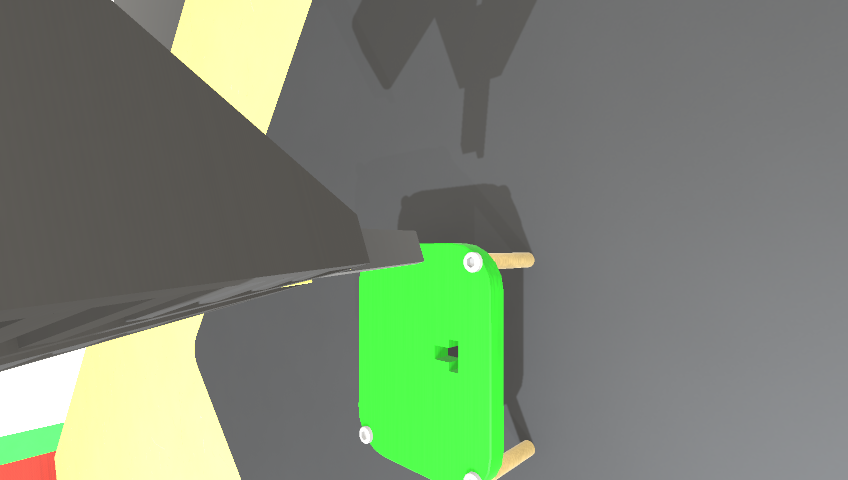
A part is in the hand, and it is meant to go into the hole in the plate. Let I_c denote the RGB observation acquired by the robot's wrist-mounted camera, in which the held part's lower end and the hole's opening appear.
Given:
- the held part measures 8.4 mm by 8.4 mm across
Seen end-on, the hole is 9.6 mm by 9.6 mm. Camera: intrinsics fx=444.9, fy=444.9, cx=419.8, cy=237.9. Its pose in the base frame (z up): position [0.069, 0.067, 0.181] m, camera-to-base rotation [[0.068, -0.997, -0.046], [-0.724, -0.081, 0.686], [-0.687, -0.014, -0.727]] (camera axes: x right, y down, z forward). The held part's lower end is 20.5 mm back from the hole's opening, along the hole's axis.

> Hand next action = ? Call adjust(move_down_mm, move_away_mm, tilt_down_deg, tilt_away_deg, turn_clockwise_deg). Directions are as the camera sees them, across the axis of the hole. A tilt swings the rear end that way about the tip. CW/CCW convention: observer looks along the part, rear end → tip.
adjust(30.5, 9.5, -5, 21, 17)
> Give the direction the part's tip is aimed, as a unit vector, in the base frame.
[-0.02, 0.37, -0.93]
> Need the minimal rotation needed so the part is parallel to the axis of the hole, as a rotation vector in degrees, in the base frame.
[-22, -1, 0]
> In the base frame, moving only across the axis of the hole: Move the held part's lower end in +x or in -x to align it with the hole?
-x
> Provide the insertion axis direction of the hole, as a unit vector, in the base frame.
[0.00, 0.00, -1.00]
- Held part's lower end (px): (406, 250)
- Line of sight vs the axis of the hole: 42°
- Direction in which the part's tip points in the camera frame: [0.37, 0.00, 0.93]
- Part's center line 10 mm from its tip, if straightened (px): (377, 250)
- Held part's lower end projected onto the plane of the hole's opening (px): (454, 250)
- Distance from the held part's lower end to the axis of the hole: 31.9 mm
